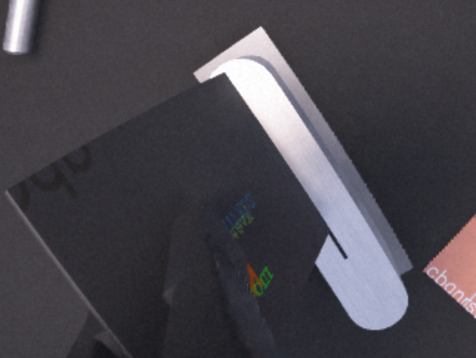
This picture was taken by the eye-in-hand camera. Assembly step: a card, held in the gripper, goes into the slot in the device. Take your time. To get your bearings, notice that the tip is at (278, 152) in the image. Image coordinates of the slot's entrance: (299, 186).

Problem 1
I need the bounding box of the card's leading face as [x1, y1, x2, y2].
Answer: [225, 75, 327, 228]

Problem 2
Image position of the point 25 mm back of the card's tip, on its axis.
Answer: (248, 185)

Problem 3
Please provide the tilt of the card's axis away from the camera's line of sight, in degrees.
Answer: 25

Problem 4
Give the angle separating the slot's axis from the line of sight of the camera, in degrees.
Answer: 16

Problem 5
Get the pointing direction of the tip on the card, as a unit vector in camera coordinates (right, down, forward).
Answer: [0.39, -0.49, 0.78]

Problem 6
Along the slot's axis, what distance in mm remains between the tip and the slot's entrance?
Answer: 5.1 mm

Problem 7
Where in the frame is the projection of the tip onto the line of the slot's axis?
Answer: (300, 191)

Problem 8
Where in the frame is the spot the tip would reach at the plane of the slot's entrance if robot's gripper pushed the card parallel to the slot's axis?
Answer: (278, 148)

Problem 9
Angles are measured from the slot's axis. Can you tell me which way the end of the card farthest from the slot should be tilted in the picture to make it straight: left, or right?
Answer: Right

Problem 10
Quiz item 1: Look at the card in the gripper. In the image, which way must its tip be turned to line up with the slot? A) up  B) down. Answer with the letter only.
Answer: B

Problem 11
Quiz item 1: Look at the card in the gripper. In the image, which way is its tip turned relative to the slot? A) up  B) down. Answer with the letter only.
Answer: A

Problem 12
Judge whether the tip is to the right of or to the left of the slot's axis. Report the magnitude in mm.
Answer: 6.6 mm left

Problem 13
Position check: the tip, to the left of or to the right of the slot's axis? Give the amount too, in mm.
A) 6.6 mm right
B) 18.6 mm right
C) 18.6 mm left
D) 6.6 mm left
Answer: D

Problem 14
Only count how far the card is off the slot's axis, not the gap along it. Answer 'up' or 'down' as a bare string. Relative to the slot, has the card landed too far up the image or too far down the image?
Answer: up

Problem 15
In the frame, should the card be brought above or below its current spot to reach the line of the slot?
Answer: Below
